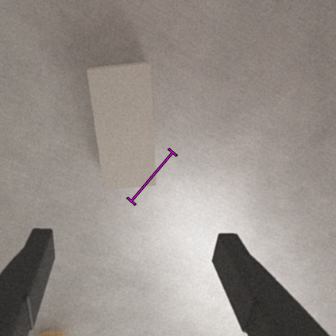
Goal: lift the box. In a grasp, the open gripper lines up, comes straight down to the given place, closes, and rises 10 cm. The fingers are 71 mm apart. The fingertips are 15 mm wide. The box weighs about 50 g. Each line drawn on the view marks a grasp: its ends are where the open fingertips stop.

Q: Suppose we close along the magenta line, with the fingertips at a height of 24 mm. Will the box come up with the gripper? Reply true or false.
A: false
